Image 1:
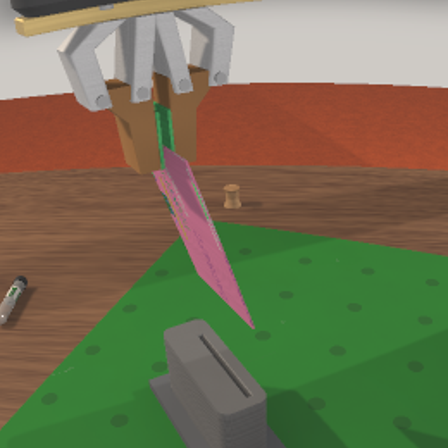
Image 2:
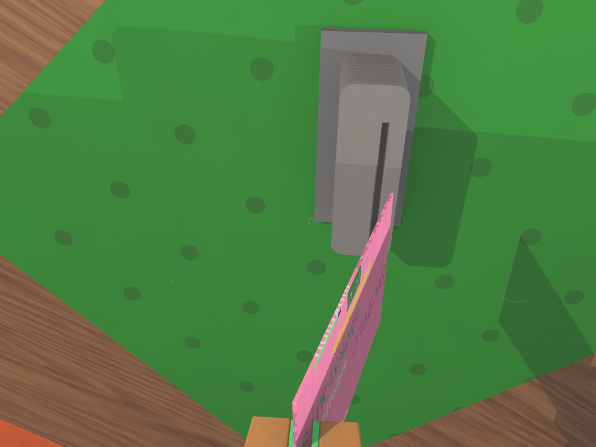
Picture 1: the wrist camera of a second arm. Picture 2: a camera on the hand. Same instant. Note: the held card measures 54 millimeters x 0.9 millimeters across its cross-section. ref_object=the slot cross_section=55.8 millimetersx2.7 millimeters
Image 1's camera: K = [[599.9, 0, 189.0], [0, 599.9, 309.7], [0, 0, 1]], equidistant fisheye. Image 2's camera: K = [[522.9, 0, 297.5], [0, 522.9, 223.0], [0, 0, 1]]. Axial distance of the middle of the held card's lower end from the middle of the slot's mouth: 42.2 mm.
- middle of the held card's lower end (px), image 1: (224, 299)
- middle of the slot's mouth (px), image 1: (223, 363)
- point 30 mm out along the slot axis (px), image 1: (220, 316)
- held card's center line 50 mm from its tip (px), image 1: (188, 214)
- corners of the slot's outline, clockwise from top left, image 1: (198, 335), (202, 334), (251, 394), (246, 396)
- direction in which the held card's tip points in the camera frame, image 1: [0.34, 0.70, 0.63]
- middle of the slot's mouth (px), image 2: (378, 188)
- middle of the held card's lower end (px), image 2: (385, 260)
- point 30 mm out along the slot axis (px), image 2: (382, 228)
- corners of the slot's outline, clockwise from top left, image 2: (382, 123), (389, 123), (375, 244), (369, 243)
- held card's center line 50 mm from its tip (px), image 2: (343, 365)
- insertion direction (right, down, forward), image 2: [0.08, -0.54, 0.83]
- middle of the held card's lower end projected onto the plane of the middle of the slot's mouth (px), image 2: (379, 199)
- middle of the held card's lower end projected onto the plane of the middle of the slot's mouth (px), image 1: (229, 368)
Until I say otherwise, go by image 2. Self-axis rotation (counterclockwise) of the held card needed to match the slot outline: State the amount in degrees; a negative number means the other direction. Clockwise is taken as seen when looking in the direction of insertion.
-1
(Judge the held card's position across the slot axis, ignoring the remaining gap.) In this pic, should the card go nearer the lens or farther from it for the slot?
Nearer
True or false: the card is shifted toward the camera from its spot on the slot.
False
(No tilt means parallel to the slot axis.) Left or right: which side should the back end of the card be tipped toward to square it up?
Right
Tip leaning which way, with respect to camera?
Away from the camera.
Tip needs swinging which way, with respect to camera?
Toward the camera.
